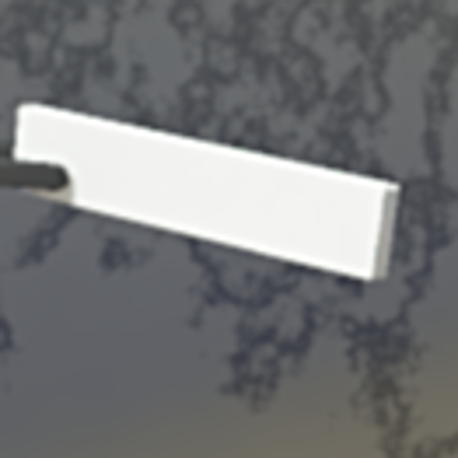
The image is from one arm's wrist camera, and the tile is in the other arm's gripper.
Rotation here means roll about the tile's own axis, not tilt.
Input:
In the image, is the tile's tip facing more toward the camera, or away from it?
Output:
toward
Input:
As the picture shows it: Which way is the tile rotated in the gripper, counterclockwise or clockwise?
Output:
clockwise
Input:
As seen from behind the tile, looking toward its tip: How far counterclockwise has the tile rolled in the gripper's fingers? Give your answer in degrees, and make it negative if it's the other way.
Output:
15
